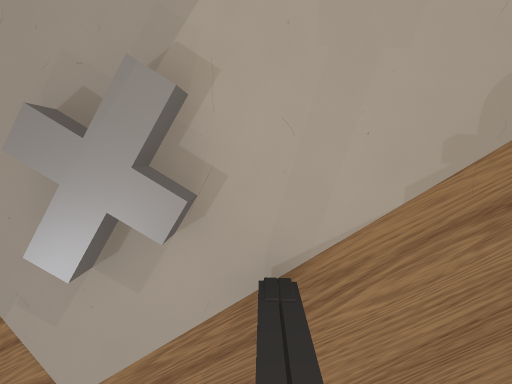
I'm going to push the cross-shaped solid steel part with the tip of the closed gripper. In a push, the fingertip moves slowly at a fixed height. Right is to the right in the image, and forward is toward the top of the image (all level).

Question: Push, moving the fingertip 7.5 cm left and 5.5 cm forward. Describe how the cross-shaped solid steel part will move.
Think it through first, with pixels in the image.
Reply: The push goes from [276, 293] to [133, 192].
In the image, it goes mostly left.
The center of mass is at [107, 174].
The push's line passes through the center of mass.
Pushing left, through the center of mass, slides it with almost no turn.
Answer: It slides along with almost no turn.

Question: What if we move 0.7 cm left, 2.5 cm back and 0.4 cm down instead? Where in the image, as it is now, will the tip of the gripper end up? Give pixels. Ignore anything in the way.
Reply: [264, 329]
